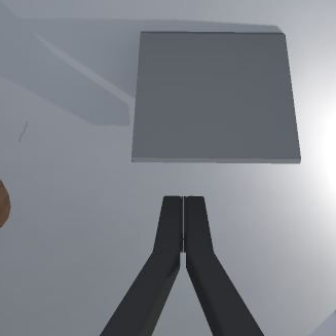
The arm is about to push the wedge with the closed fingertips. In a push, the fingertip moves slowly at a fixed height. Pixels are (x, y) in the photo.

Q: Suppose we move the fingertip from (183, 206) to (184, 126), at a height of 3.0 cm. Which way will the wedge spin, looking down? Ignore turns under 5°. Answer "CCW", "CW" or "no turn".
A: CW
